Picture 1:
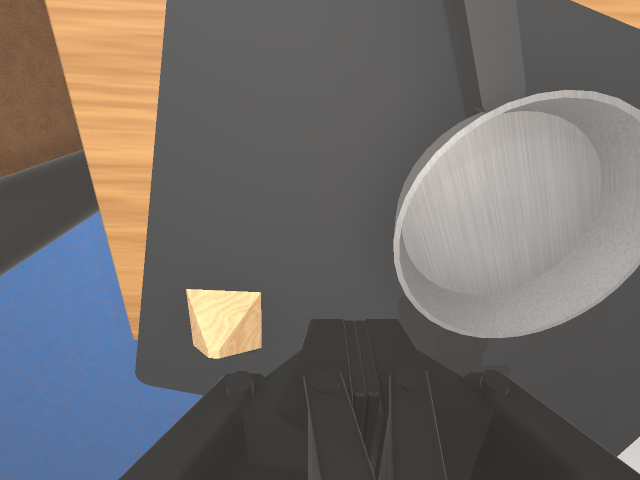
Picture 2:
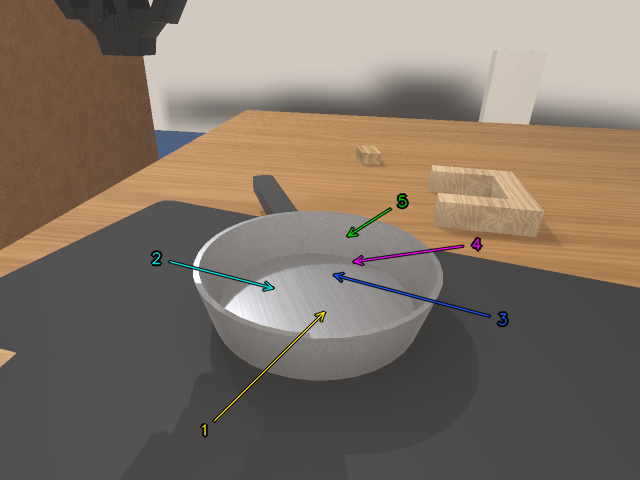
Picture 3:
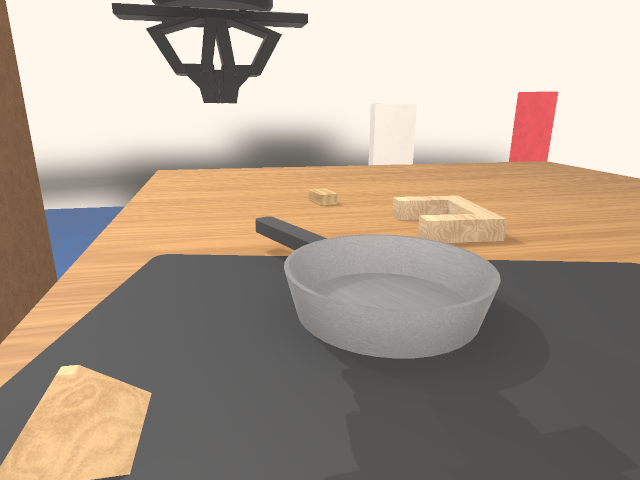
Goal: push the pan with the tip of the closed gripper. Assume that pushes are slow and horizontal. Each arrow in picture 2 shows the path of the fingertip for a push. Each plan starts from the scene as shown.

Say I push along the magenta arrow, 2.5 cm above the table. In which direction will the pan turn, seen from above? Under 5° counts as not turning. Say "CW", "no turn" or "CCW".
no turn

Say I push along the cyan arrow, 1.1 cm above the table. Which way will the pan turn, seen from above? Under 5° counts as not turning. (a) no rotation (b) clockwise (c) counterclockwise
c

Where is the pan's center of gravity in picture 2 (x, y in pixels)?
(313, 283)

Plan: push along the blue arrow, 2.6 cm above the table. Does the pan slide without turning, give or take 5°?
Yes

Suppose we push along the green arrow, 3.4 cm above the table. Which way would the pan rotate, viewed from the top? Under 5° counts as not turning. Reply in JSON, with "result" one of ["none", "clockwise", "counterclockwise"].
{"result": "none"}
